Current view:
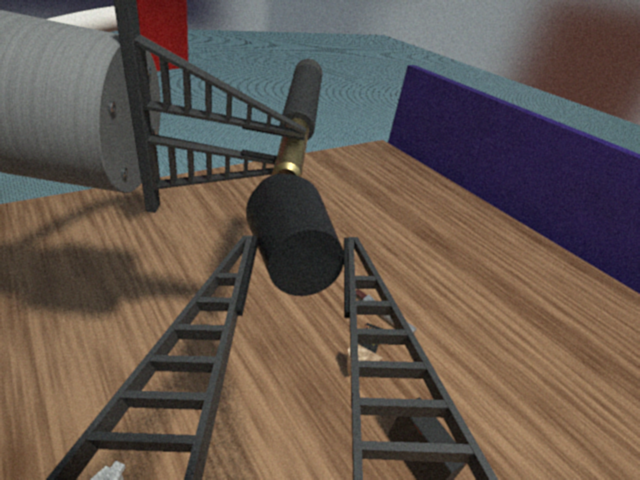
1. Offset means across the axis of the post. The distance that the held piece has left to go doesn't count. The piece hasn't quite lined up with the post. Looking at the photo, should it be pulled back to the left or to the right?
It should be pulled back to the right.
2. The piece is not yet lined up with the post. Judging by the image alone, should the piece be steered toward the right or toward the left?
Toward the right
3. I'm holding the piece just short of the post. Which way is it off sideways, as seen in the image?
Left.
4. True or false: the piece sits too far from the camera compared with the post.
True
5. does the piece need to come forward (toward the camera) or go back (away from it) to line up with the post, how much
forward, 2 mm
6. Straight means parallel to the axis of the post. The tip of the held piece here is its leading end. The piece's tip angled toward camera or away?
away
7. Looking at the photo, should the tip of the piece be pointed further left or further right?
It should be pointed further right.
